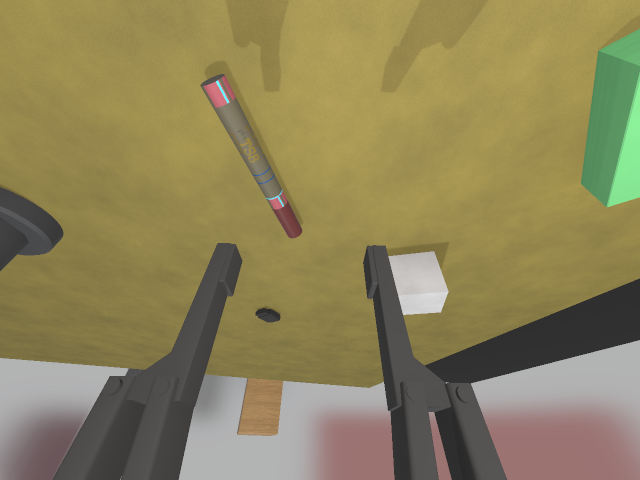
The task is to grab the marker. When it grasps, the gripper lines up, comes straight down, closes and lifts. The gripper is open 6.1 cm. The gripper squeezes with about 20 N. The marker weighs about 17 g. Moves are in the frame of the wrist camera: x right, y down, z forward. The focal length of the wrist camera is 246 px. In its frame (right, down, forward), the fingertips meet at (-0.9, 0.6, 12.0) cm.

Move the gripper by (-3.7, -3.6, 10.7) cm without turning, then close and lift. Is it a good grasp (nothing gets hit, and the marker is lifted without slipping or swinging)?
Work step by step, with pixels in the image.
Open fingertips: (237, 207) and (303, 208)
Their height above the table: 0.6 cm
Way in: clear.
The fingers overlap it by 1.0 cm from their tips.
Width at the pads: 1.7 cm
Once gripped, the pads press on it head-on.
Weight: about 17 g
Center of mass: (264, 176), 3.6 cm horizontally from the middle of where it's gripped
The pads can hold that.
Answer: Yes

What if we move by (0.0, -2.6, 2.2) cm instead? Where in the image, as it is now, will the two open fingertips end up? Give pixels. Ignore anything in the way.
(252, 205) and (357, 206)

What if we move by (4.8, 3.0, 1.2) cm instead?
(336, 307) and (450, 308)

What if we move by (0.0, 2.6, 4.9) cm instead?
(263, 285) and (352, 287)

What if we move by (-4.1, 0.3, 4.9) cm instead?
(202, 253) and (291, 254)

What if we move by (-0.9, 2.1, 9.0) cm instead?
(264, 271) and (335, 272)

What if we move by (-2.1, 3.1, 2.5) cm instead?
(218, 302) and (322, 304)

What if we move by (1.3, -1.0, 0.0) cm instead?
(265, 232) and (390, 234)

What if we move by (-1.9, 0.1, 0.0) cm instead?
(201, 253) and (326, 255)
